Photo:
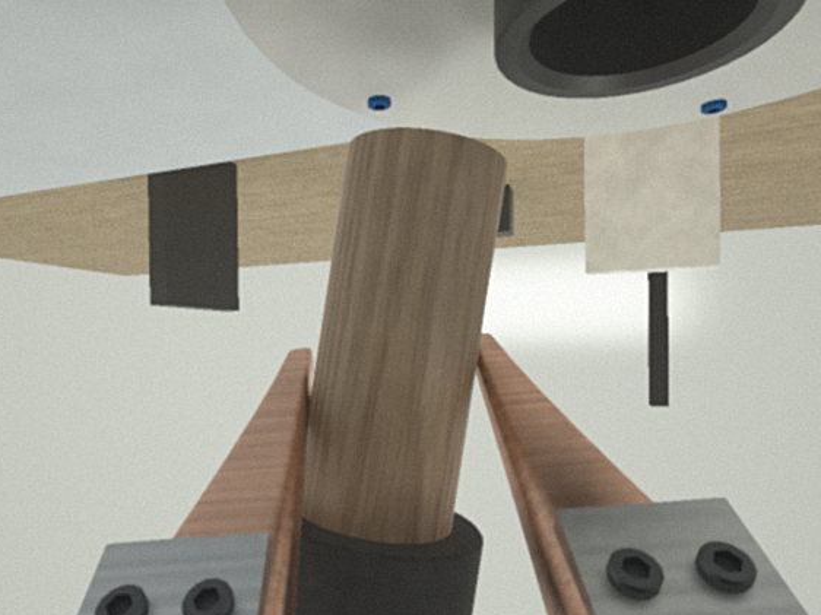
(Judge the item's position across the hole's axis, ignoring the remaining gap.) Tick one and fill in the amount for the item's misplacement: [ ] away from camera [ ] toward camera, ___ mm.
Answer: Away from camera, 10.6 mm
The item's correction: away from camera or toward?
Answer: Toward the camera.
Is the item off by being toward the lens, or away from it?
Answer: Away from the lens, 10.6 mm.
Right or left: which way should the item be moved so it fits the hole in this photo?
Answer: right
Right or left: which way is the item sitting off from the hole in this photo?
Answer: left
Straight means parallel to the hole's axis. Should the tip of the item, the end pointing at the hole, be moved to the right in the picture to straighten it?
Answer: No
